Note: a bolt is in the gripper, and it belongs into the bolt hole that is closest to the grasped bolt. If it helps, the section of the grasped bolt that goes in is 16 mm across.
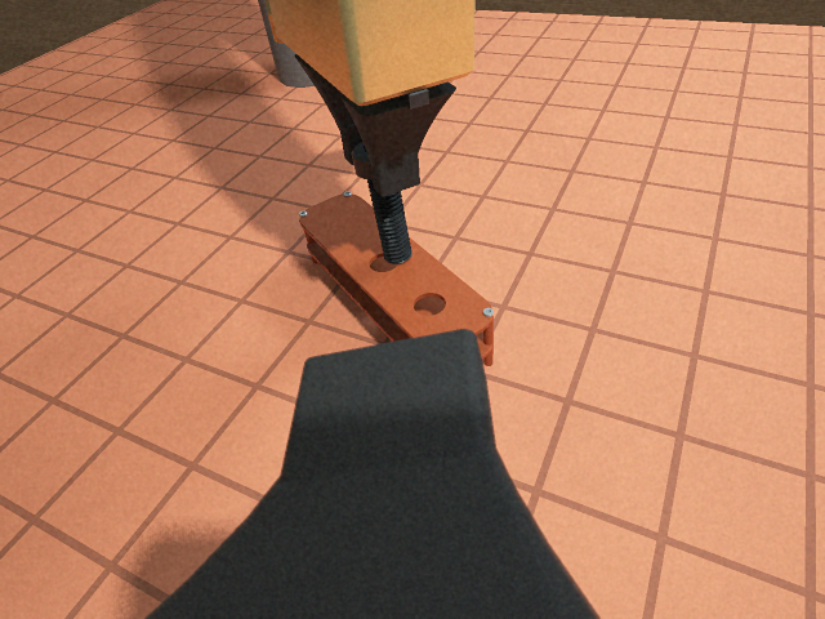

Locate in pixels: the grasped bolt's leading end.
x=398, y=256
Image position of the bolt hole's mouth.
x=383, y=262
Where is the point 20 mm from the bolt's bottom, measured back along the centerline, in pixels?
x=392, y=225
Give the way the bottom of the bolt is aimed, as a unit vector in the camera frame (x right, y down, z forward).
[0.15, 0.76, 0.64]
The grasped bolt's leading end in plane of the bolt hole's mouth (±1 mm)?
Yes
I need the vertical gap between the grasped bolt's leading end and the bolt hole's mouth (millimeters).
1
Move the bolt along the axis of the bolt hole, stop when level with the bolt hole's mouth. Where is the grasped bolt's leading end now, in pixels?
x=398, y=257
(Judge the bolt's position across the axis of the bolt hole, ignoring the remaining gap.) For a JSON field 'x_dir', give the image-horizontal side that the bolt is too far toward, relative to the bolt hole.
right
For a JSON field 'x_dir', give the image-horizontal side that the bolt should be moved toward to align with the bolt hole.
left
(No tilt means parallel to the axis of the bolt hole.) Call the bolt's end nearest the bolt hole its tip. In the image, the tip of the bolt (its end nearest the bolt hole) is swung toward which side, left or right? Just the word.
right
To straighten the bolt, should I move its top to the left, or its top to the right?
Top to the right
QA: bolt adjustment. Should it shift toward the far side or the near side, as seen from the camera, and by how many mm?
Near side, 2 mm
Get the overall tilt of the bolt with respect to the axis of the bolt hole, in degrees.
5
